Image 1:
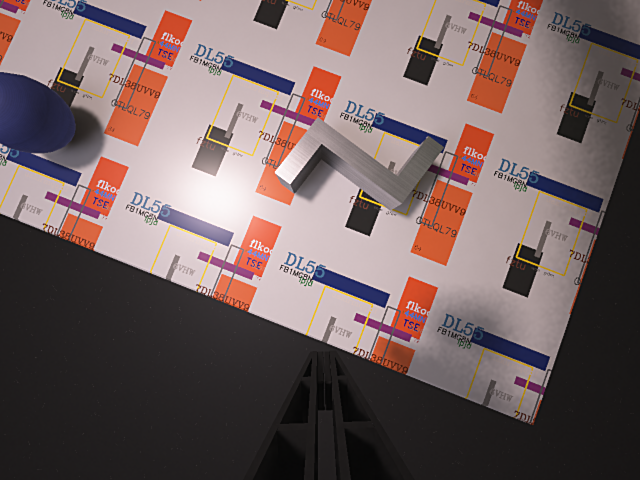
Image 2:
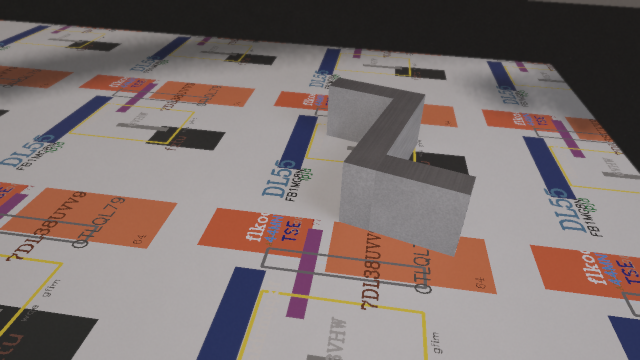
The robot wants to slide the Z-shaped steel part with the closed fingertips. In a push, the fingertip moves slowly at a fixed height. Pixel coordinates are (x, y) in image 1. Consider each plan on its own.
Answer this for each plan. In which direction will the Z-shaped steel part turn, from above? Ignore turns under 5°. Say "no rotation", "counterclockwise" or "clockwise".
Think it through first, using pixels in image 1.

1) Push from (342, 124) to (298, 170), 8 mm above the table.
Center of mass: (356, 167)
Looking along the push, its line passes 37 mm right of the center of mass.
Pushing on the right turns it counterclockwise.
Answer: counterclockwise

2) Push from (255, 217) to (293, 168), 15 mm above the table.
Center of mass: (356, 167)
Looking along the push, its line passes 43 mm left of the center of mass.
Pushing on the left turns it clockwise.
Answer: clockwise
